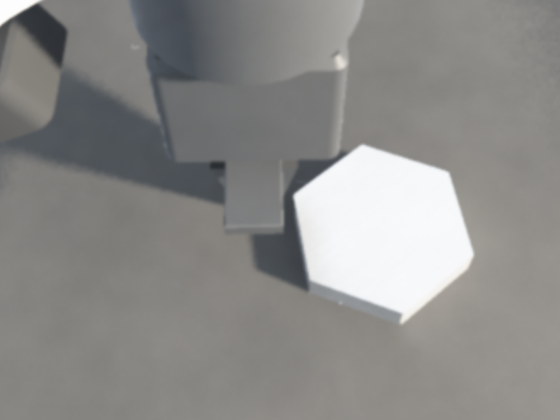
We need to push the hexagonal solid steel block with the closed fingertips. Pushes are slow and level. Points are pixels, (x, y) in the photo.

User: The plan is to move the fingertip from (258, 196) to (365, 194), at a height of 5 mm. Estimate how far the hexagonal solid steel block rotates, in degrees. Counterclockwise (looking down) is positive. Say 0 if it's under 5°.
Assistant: -25
